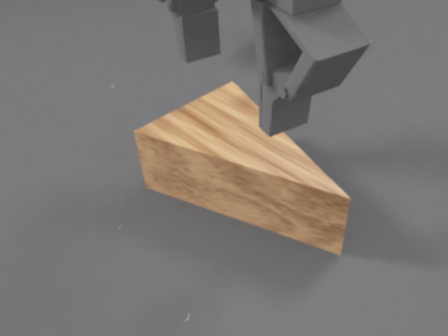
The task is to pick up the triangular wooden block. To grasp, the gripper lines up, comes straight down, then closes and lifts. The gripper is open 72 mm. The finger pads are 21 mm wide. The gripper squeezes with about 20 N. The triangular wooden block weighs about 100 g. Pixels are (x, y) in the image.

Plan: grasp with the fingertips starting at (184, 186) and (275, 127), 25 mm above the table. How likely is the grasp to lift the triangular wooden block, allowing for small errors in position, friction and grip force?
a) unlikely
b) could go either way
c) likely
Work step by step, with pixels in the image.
Way in: clear.
The fingers overlap it by 15 mm from their tips.
Width at the pads: 54 mm
Once gripped, the pads press on it about 20° from head-on.
Weight: about 100 g
Center of mass: (234, 160), 1 mm horizontally from the middle of where it's gripped
The pads can hold that.
Answer: c
